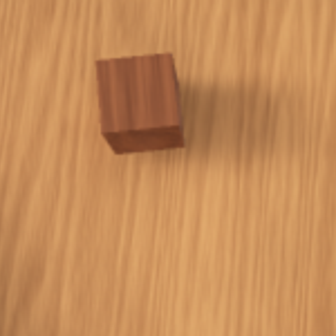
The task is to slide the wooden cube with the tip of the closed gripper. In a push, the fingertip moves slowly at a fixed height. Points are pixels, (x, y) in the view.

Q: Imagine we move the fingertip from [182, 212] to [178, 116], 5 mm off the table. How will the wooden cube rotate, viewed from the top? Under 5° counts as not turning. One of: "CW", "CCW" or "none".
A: CCW
